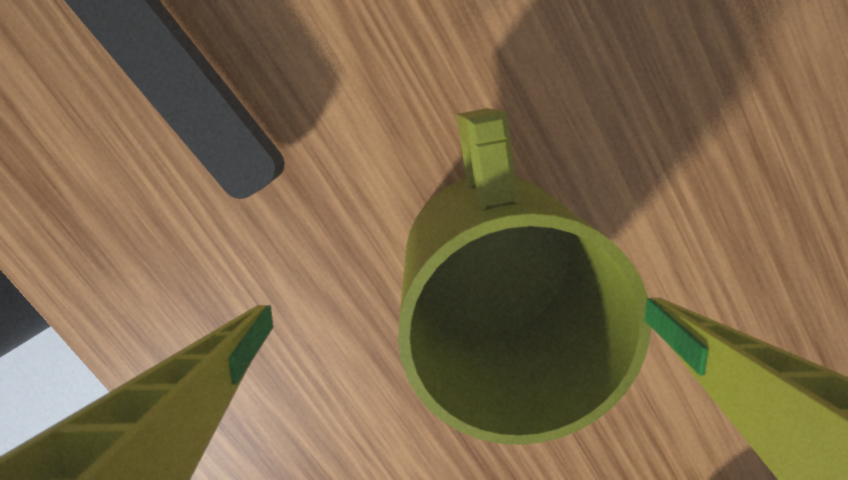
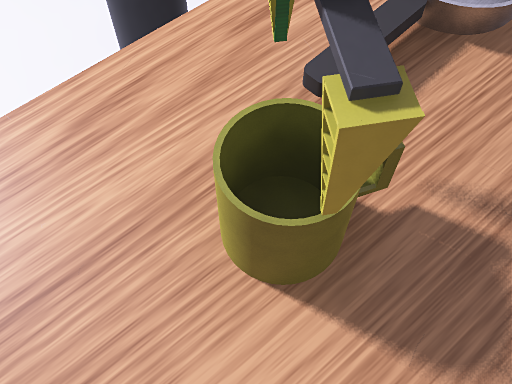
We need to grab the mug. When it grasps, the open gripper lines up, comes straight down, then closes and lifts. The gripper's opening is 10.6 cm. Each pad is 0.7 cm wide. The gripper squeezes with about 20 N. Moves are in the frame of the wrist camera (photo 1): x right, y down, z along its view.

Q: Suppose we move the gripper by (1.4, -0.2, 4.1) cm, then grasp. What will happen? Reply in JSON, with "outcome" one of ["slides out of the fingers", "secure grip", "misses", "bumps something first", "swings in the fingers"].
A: {"outcome": "secure grip"}

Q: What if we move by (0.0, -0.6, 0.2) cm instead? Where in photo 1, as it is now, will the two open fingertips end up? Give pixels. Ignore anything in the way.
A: (274, 293) and (641, 286)

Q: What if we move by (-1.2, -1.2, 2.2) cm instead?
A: (256, 270) and (578, 264)

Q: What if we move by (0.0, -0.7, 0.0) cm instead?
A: (272, 291) and (645, 284)

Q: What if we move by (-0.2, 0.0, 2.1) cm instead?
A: (285, 306) and (610, 300)
